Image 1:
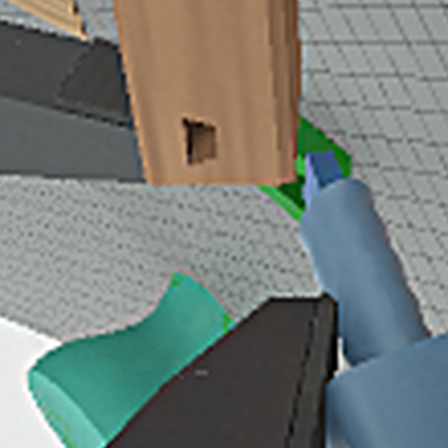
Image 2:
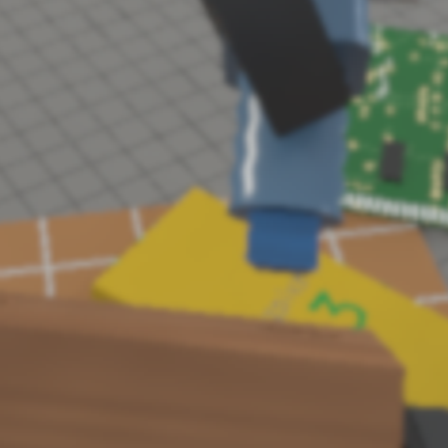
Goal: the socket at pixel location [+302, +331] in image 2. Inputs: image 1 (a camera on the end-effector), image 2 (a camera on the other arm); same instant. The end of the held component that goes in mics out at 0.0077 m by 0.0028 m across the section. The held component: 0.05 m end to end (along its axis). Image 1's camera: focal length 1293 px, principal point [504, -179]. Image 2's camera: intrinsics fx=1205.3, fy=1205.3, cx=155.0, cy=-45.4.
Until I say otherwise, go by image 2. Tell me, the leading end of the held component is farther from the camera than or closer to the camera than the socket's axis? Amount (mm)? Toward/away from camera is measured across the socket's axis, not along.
farther, 12 mm
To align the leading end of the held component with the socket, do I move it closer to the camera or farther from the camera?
closer
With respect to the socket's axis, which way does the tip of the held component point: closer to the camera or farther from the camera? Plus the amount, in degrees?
closer, 21°
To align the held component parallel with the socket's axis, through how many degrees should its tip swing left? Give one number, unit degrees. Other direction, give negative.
1
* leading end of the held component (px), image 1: [317, 170]
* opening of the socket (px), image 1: [201, 143]
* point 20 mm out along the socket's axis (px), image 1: [176, 328]
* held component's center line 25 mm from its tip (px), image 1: [410, 401]
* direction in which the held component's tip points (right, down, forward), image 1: [-0.42, -0.63, 0.66]
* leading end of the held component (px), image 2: [281, 269]
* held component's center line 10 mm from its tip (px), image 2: [287, 181]
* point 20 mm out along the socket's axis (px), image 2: [317, 124]
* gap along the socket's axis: 5 mm
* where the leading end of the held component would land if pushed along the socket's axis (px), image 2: [277, 314]
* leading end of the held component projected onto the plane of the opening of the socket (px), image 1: [319, 131]
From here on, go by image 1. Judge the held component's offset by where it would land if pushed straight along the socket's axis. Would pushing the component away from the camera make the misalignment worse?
No
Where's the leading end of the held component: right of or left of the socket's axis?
right
